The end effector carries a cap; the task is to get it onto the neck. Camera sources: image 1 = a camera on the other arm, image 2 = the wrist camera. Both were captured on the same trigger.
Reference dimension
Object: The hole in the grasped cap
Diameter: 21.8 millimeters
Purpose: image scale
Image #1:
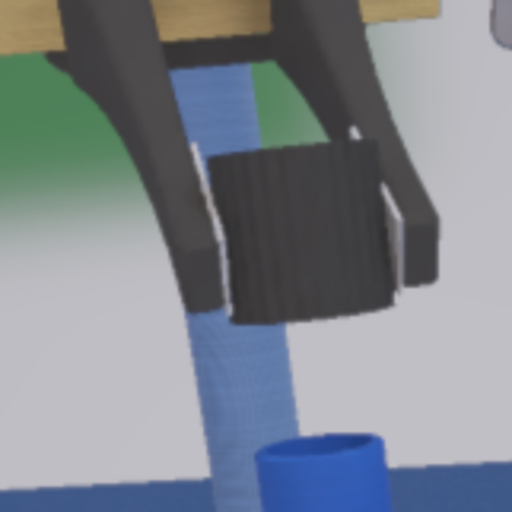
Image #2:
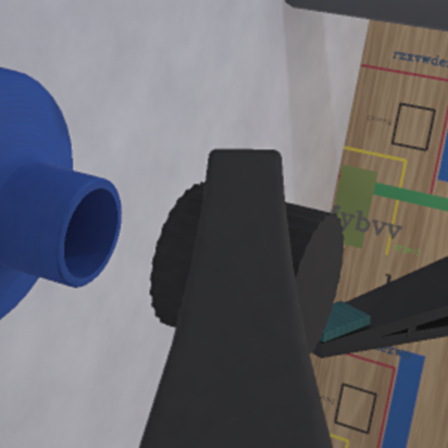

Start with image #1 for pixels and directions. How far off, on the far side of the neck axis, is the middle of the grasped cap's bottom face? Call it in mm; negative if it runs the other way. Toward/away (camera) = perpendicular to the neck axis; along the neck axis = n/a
0.3
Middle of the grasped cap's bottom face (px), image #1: x=312, y=314
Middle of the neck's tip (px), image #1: x=319, y=444
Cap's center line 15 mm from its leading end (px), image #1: x=299, y=212
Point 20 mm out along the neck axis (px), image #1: x=303, y=316
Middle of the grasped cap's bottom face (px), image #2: x=188, y=253
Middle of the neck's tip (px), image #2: x=92, y=233
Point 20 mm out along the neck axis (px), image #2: x=187, y=260
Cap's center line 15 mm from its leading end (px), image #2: x=266, y=274
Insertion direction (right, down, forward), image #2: [-0.91, -0.20, 0.36]
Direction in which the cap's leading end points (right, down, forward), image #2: [-0.91, -0.20, 0.36]
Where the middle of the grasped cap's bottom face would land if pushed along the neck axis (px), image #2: x=91, y=226
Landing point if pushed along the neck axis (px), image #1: x=328, y=443
